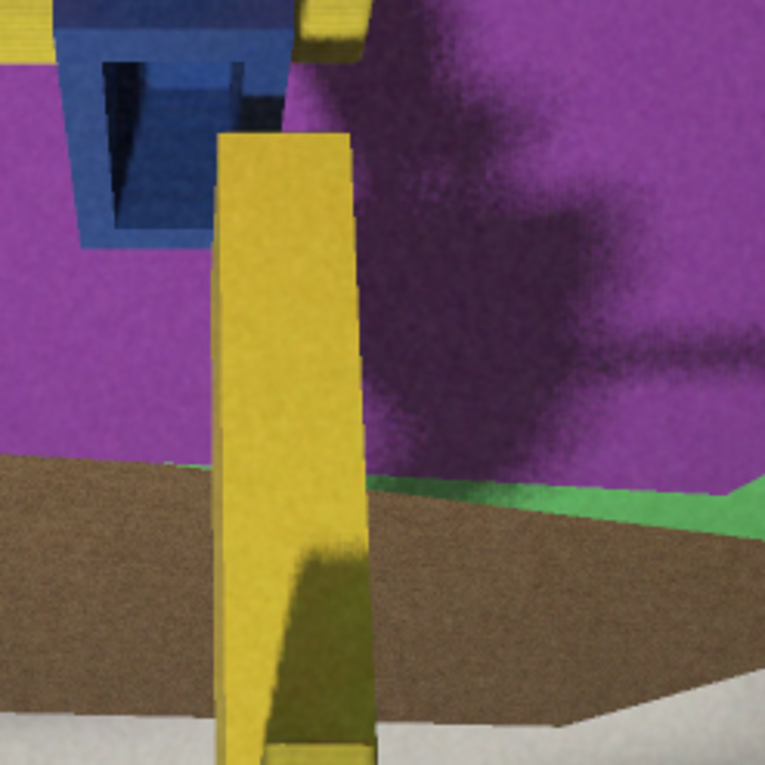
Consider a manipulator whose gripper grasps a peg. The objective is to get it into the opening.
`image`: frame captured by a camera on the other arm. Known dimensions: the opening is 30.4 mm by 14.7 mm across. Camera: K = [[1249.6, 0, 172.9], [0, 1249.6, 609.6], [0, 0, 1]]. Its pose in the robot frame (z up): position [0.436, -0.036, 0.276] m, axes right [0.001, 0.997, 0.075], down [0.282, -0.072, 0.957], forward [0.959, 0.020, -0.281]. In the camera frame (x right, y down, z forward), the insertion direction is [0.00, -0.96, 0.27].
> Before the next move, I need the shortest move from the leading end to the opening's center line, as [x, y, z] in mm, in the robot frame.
[-0.5, -11.3, -0.8]
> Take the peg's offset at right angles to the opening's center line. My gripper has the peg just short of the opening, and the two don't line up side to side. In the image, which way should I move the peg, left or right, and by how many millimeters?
Left, 11.3 mm
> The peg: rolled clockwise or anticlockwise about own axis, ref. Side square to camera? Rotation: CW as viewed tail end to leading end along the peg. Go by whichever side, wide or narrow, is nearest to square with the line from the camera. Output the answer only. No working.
clockwise
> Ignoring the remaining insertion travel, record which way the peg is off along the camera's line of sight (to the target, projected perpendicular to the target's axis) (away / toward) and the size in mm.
Away, 1.0 mm
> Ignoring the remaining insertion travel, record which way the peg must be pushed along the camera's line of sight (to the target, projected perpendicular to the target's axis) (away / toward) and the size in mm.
Toward, 1.0 mm
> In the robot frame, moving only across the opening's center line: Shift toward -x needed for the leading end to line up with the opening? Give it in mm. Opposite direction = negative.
0.5
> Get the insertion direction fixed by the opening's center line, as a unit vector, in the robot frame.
[-0.01, 0.08, -1.00]
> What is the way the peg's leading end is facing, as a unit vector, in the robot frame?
[-0.01, 0.08, -1.00]
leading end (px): (273, 206)
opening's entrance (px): (173, 154)
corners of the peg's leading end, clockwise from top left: (229, 131), (336, 131), (309, 269), (220, 269)
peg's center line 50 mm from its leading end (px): (283, 631)
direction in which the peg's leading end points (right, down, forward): [0.00, -0.96, 0.27]
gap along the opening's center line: 6.5 mm
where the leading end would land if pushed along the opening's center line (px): (272, 156)
